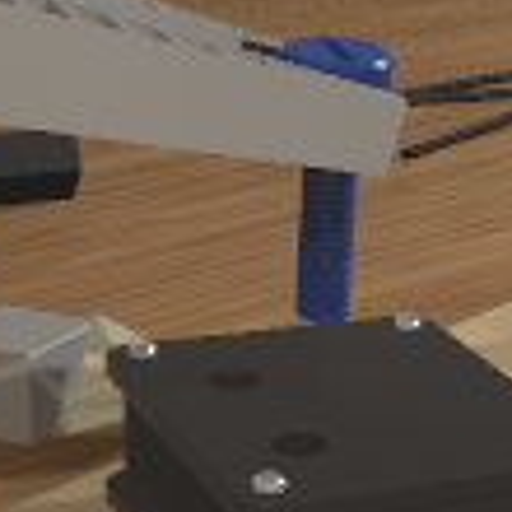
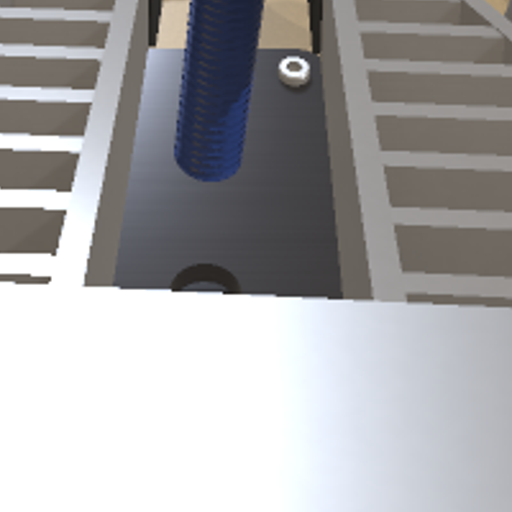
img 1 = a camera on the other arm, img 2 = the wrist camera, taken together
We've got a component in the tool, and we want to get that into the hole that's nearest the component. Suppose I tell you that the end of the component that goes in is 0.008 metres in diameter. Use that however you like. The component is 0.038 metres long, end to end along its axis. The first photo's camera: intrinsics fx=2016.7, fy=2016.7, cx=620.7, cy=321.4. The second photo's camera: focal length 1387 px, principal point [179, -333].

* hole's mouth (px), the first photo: [300, 444]
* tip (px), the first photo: [322, 313]
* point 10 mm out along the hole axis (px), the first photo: [301, 378]
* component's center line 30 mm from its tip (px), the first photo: [333, 108]
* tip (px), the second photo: [207, 156]
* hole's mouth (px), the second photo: [205, 294]
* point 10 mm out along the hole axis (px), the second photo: [206, 234]
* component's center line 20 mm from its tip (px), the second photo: [224, 21]
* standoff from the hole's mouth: 19.5 mm
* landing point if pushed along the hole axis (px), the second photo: [205, 274]
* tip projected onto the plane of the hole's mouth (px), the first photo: [318, 441]

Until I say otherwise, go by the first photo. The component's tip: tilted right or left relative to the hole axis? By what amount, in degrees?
left, 1 degree

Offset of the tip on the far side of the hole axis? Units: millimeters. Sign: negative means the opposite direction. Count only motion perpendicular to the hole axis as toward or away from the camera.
+1.0

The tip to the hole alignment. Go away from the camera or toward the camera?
toward

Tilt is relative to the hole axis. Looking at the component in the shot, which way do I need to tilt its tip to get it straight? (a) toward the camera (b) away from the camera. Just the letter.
a

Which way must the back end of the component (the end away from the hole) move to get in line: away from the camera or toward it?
Away from the camera

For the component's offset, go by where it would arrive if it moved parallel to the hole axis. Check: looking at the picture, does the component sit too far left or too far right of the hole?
Too far right

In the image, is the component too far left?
No
